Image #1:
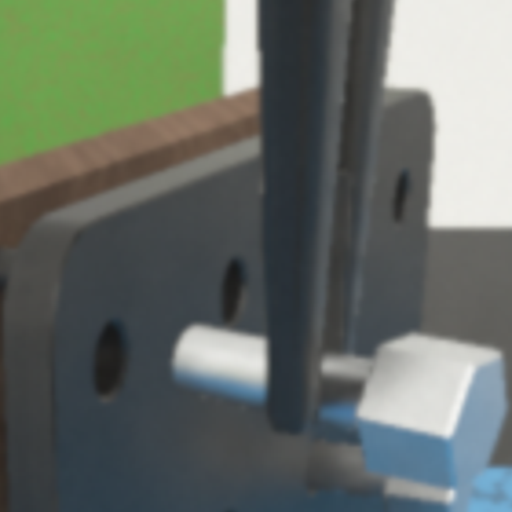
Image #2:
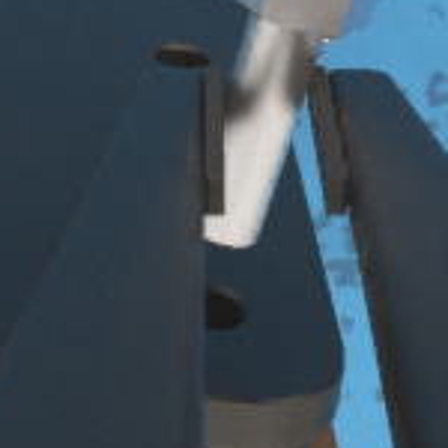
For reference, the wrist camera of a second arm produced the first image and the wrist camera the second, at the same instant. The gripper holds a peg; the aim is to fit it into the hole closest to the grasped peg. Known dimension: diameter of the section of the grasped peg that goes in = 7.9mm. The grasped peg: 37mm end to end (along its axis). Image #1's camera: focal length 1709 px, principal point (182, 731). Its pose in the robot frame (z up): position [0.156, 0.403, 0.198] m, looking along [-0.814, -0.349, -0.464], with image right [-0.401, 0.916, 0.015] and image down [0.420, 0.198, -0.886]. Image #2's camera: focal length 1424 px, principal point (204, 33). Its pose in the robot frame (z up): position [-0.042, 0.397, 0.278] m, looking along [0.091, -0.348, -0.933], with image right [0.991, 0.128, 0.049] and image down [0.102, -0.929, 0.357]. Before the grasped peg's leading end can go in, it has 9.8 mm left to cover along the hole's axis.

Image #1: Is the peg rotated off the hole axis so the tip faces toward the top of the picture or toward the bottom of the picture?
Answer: up
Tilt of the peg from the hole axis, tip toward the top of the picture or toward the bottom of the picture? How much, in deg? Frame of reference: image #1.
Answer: 4° up
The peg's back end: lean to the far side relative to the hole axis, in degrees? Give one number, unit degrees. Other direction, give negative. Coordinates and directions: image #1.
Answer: -8
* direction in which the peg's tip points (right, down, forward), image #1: [-0.84, -0.28, 0.46]
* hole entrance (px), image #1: (111, 360)
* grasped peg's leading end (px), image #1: (186, 358)
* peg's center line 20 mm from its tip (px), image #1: (337, 391)
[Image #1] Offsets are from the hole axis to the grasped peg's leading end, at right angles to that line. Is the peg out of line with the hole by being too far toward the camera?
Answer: Yes
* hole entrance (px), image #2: (205, 305)
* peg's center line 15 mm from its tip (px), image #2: (261, 107)
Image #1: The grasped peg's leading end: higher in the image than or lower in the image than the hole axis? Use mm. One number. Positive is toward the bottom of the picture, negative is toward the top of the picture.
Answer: -1.4
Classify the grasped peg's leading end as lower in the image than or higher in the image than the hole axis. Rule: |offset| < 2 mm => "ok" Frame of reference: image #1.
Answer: ok
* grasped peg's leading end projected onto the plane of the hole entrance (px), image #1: (110, 348)
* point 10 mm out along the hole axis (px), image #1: (188, 371)
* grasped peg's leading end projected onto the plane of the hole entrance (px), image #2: (208, 312)
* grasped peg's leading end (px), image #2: (220, 233)
